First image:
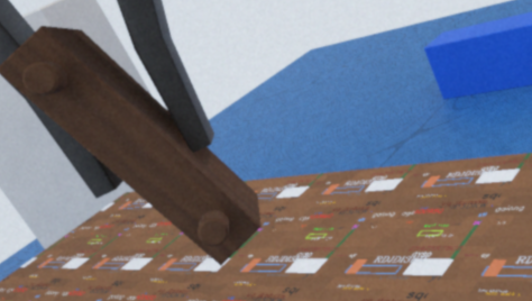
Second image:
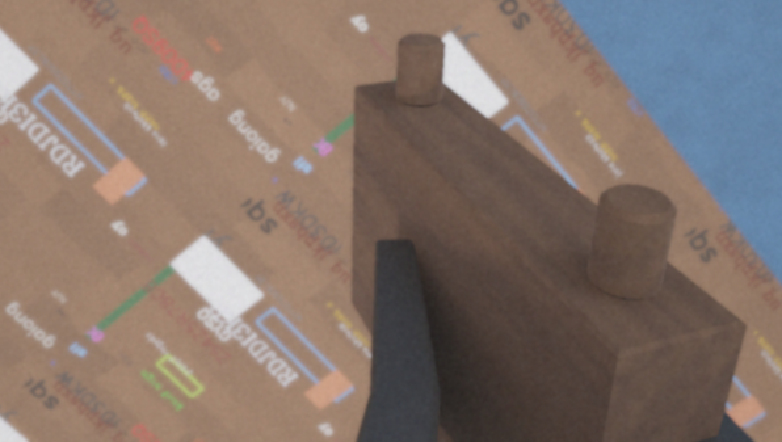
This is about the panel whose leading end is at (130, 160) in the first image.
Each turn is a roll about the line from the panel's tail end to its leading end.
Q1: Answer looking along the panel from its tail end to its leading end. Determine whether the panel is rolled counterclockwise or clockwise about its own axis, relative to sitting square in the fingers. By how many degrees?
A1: clockwise, 19°
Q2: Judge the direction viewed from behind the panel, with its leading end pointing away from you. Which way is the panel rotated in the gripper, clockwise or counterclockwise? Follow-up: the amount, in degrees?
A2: clockwise, 19°
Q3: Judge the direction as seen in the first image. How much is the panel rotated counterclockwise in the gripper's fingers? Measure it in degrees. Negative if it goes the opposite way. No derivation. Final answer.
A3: 19
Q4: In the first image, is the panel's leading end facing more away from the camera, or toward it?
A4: toward
